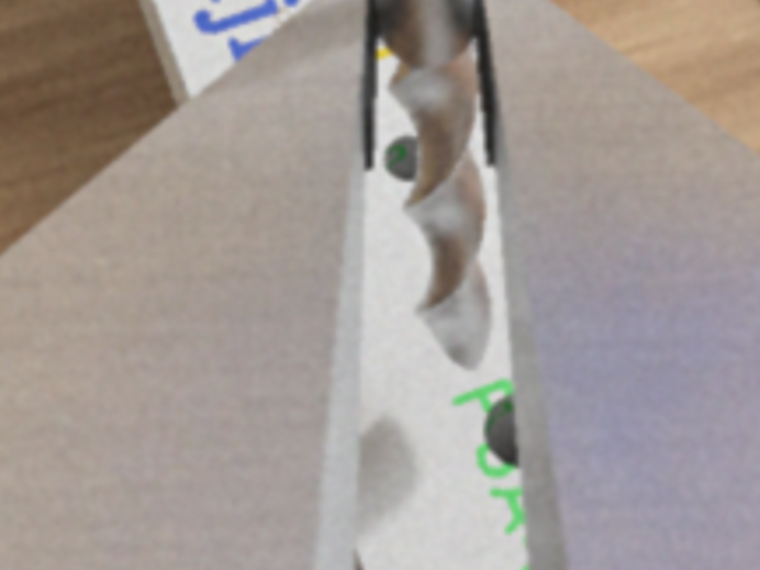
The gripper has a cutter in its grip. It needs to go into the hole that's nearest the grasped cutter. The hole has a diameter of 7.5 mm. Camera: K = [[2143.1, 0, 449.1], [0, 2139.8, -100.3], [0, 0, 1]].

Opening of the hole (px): [522, 429]
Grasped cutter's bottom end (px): [455, 340]
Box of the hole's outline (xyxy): [483, 391, 562, 468]
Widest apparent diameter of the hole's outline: 80 px
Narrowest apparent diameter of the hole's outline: 77 px
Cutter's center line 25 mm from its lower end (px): [443, 200]
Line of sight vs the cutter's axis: 28°
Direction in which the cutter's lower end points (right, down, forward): [0.04, 0.63, 0.77]
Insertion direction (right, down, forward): [0.00, 0.54, 0.84]
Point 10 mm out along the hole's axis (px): [525, 392]
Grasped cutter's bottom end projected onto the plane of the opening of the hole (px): [455, 369]
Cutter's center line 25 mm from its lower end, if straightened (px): [455, 228]
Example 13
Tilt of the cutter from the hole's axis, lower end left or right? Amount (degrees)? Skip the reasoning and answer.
3° right
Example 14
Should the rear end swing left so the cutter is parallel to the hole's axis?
No
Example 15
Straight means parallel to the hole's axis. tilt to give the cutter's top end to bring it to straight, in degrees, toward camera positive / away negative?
+6°
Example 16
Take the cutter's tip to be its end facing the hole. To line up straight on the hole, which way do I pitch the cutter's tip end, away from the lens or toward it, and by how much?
Away from the lens, 6°
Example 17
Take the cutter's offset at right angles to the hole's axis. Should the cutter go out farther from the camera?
No
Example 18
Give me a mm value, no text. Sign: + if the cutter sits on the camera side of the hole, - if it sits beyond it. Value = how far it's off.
-5.7
